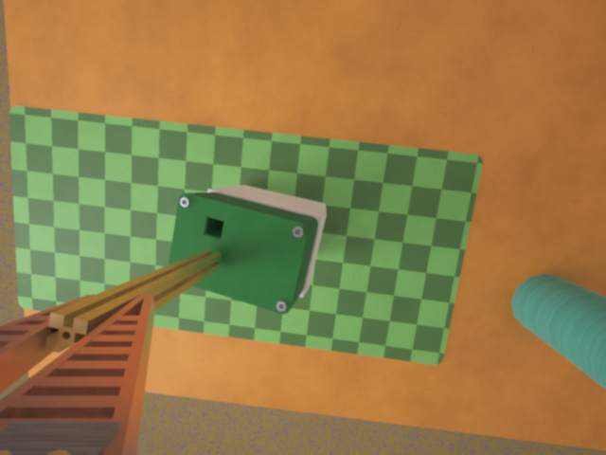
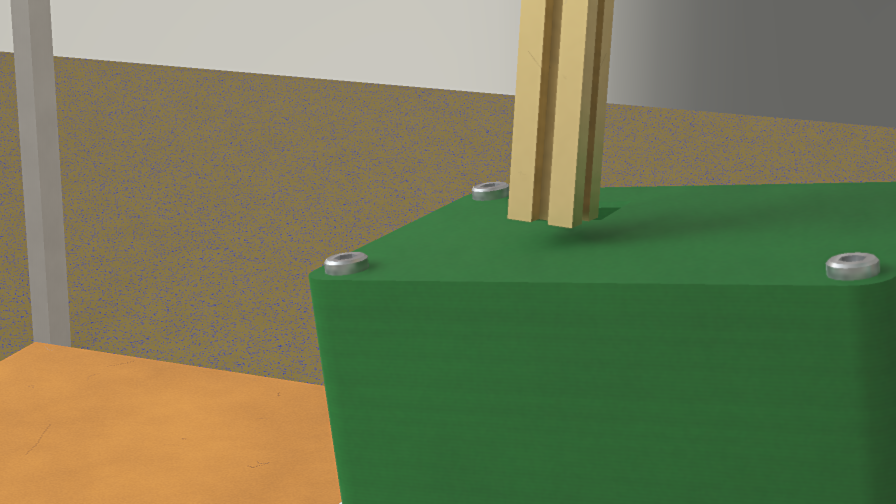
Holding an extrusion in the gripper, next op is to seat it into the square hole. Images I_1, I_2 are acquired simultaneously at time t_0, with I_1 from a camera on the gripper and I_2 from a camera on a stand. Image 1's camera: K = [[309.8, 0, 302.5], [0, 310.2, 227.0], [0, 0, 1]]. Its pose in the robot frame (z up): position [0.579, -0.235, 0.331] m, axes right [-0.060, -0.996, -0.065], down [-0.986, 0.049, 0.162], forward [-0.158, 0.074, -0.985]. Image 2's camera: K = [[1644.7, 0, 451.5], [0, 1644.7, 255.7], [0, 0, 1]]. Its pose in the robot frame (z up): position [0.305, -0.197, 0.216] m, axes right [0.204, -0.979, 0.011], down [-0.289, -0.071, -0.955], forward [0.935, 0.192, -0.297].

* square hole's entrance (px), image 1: (214, 227)
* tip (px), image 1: (212, 259)
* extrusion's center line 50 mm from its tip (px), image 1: (175, 278)
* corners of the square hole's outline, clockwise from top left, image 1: (207, 217), (223, 221), (220, 238), (204, 234)
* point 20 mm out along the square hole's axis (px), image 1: (196, 232)
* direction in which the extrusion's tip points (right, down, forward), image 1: [0.04, -0.07, 1.00]
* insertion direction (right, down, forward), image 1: [0.21, -0.13, 0.97]
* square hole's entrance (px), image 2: (580, 210)
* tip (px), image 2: (553, 218)
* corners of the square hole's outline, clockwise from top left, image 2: (534, 219), (563, 203), (625, 202), (598, 218)
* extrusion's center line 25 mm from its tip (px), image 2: (565, 45)
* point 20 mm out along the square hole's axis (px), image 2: (566, 84)
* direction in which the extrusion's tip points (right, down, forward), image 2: [-0.05, 0.97, 0.22]
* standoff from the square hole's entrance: 3 mm
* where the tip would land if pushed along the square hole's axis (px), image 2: (555, 240)
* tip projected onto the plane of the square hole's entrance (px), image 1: (215, 258)
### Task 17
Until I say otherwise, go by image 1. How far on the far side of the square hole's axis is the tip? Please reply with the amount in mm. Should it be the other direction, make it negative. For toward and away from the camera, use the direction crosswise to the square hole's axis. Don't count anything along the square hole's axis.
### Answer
7
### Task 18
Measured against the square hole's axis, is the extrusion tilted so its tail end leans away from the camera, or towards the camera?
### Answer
towards
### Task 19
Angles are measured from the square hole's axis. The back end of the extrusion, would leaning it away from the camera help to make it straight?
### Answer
Yes
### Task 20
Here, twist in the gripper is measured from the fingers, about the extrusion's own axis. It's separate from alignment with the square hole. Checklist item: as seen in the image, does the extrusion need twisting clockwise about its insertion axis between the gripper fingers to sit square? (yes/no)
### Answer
No
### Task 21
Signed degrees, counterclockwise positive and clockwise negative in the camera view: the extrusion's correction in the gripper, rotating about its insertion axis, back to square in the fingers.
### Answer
12°
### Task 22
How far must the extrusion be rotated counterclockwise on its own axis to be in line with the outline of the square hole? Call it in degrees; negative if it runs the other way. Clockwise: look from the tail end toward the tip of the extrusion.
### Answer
-1
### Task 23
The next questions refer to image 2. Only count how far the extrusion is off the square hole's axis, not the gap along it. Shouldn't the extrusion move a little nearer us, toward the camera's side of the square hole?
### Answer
No
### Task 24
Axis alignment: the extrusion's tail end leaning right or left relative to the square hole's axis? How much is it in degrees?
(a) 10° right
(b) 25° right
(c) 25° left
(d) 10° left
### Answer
a
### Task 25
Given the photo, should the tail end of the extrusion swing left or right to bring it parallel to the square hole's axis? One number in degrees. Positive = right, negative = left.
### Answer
-10
